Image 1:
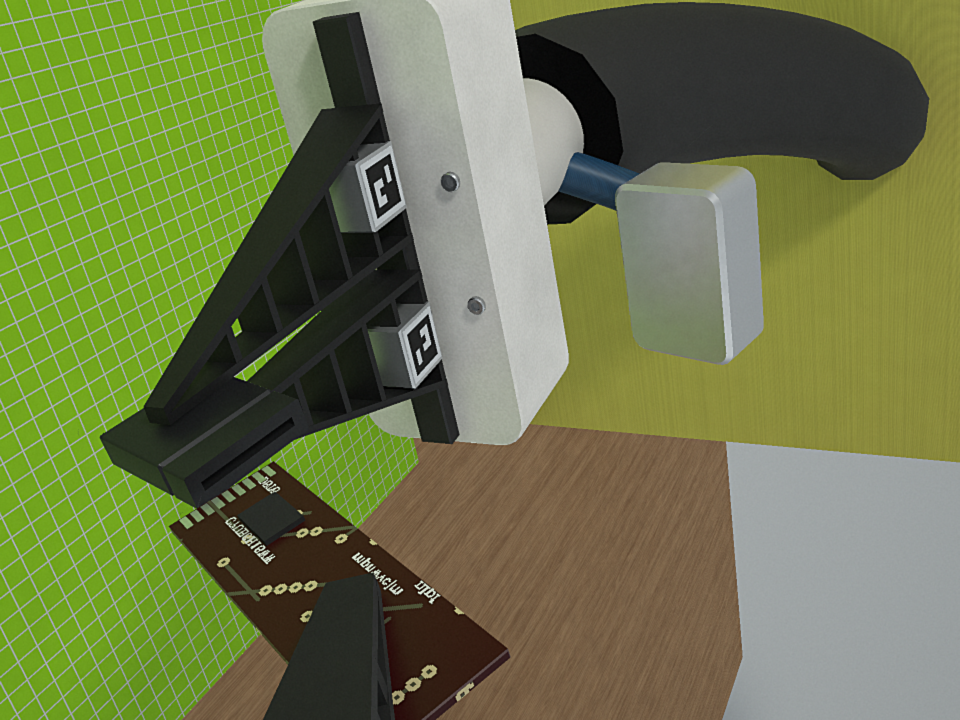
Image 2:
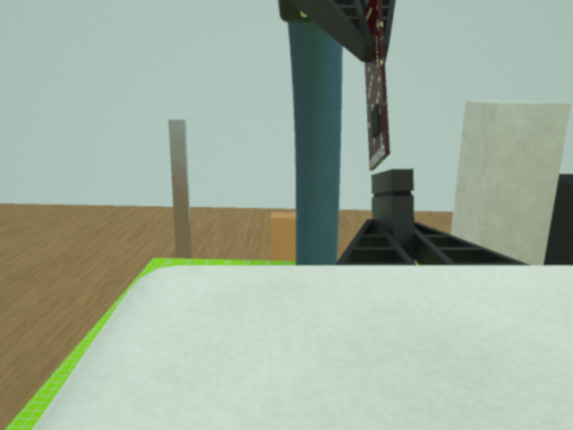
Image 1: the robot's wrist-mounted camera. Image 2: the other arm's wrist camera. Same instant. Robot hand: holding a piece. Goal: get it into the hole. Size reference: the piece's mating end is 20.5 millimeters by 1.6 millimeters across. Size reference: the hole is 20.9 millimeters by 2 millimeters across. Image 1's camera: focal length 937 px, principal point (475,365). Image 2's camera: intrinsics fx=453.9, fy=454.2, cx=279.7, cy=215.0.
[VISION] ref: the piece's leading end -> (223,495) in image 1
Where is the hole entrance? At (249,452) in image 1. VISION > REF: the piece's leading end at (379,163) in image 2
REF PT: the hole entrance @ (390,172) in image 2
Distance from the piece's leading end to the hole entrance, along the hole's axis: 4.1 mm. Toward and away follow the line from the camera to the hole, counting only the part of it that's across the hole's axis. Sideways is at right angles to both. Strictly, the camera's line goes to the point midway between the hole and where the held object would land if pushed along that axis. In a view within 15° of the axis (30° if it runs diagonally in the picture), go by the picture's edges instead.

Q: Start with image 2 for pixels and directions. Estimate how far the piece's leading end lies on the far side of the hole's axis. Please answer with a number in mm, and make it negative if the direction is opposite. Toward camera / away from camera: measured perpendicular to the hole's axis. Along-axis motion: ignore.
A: +8.7
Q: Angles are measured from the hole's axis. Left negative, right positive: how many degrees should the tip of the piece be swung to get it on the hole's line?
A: -2°
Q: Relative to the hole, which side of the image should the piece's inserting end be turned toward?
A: Left
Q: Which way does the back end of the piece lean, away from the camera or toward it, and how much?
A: Away from the camera, 11 degrees.
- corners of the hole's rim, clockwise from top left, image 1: (201,482), (291,416), (294,425), (205,491)
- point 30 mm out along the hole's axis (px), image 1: (360,500)
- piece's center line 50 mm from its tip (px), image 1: (375,640)
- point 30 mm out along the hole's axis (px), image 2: (389,84)
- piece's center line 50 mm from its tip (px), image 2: (372,37)
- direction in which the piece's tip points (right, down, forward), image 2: [0.01, 0.98, -0.18]
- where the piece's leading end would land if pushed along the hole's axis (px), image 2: (379,174)
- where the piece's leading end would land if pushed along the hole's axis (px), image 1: (210,489)
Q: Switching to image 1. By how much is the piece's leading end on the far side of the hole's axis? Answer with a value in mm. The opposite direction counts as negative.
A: -4.1
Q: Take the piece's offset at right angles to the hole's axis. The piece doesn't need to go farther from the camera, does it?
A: Yes, it does.
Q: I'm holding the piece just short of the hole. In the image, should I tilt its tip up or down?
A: Down
